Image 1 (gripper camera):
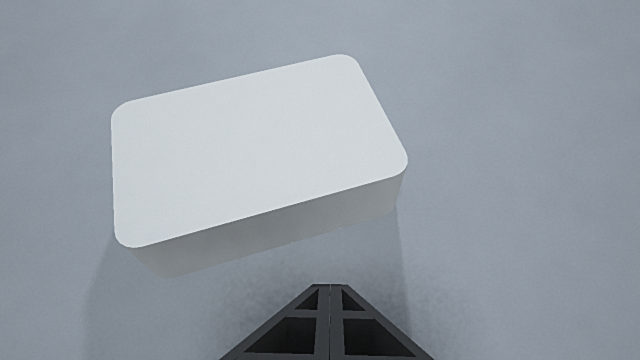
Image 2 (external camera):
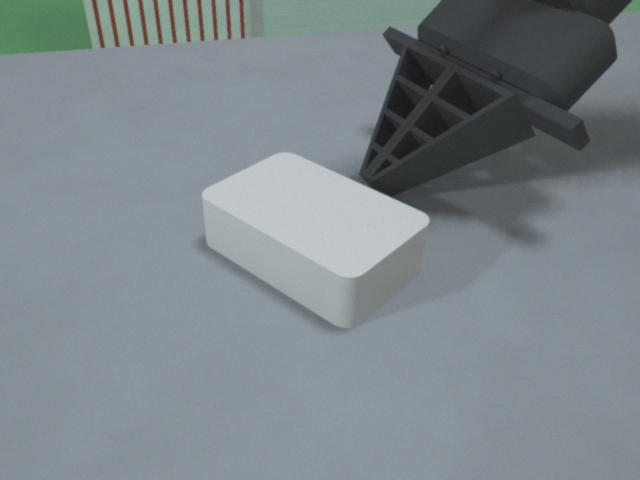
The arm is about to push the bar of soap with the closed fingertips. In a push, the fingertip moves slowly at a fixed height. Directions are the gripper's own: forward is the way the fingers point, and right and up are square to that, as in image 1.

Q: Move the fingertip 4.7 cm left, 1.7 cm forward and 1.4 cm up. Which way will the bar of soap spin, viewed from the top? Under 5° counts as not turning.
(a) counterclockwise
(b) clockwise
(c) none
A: b
